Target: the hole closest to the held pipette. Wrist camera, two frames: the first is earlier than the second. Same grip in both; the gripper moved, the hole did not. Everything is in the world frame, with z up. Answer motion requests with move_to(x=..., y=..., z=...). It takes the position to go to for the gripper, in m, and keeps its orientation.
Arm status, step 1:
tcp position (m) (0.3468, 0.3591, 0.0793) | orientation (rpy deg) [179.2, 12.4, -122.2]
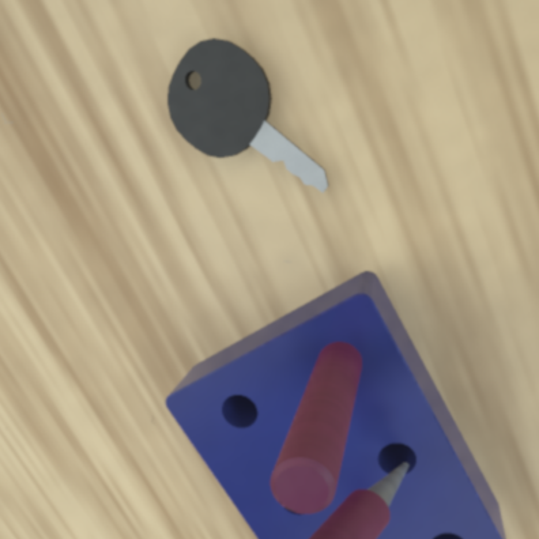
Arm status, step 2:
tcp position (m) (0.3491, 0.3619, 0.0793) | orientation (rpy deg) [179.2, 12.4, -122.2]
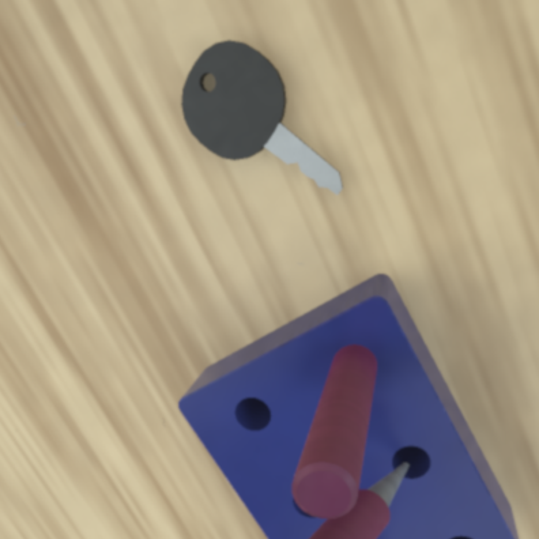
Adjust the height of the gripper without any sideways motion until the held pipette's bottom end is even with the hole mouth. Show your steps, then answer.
Now at (0.3491, 0.3619, 0.0793)
Move by (0.0000, 0.0000, -0.0016)
x: 0.3491 + 0.0000 = 0.3491
y: 0.3619 + 0.0000 = 0.3619
z: 0.0793 - 0.0016 = 0.0777
Final answer: move_to(x=0.3491, y=0.3619, z=0.0777)

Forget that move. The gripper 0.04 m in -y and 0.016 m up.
move_to(x=0.3491, y=0.3219, z=0.0953)

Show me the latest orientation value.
[179.2, 12.4, -122.2]
